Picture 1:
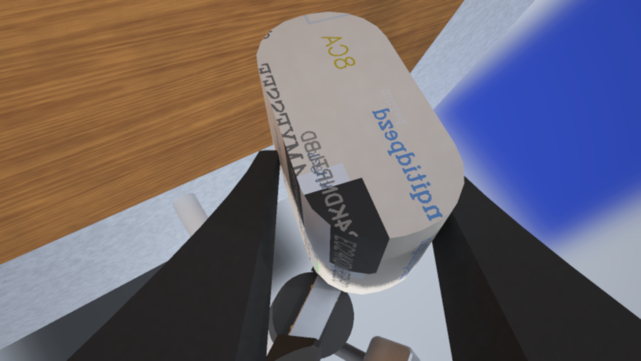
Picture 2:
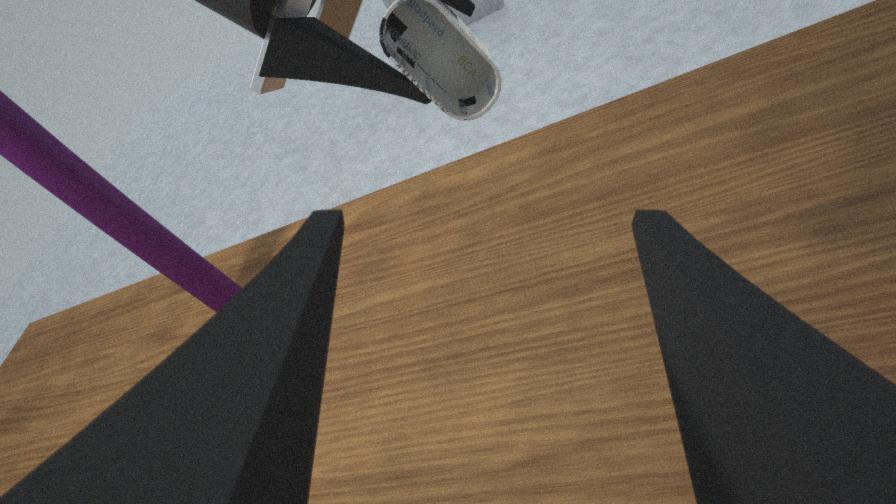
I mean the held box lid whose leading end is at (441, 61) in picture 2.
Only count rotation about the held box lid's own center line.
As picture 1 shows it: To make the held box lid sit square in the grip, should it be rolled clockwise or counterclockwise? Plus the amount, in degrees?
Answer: 19 deg clockwise
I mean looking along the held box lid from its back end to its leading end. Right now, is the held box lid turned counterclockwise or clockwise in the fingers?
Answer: Counterclockwise
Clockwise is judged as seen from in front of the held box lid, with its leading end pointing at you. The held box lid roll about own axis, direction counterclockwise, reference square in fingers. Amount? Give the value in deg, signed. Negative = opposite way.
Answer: -19
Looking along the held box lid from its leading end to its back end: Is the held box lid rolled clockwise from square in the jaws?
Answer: Yes
